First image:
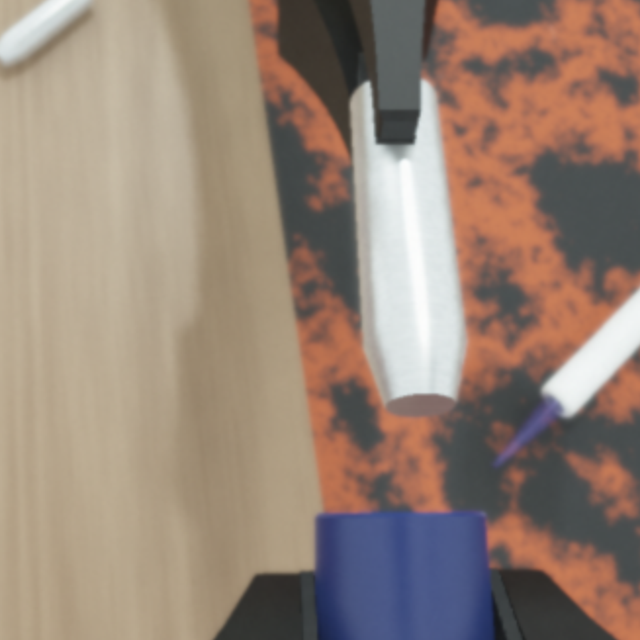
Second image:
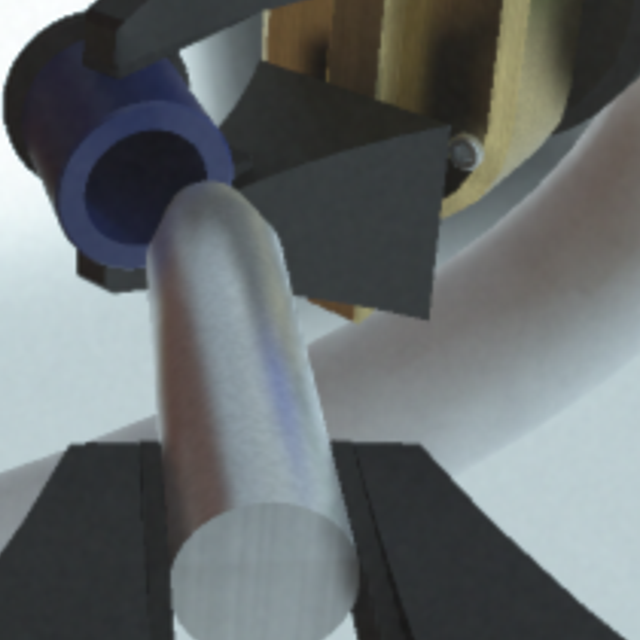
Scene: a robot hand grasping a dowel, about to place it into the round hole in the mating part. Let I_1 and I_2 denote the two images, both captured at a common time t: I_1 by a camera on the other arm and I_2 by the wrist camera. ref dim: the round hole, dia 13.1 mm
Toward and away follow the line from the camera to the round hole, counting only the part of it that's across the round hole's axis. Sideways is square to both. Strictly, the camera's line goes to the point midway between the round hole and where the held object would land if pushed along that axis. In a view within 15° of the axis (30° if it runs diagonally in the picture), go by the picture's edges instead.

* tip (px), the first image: (420, 405)
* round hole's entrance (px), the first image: (399, 512)
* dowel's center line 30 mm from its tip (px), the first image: (401, 185)
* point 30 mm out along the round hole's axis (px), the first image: (389, 252)
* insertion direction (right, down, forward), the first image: [0.01, 0.94, -0.35]
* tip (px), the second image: (207, 219)
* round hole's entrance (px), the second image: (146, 188)
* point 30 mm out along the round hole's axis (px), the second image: (247, 367)
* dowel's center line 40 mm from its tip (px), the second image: (257, 535)
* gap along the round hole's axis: 0.0112 m
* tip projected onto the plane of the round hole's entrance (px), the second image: (172, 163)
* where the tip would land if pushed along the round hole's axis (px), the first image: (425, 512)
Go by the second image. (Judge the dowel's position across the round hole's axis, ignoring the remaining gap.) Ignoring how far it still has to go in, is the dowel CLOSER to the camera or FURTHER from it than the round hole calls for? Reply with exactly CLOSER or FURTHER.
CLOSER
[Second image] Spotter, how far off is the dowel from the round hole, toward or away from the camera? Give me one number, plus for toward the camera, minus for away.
+0.8 mm
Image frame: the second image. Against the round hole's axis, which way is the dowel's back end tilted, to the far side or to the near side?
near side
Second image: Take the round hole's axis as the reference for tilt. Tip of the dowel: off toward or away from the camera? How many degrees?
Away, 7°
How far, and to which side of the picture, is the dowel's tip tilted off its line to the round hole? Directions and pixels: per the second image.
12° to the right
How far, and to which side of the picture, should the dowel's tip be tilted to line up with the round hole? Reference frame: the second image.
12° to the left
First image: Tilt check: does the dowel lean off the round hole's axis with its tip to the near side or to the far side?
near side
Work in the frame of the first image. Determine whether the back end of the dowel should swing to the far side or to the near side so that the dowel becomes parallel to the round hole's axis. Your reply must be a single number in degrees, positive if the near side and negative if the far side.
14
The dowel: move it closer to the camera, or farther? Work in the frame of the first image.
Farther
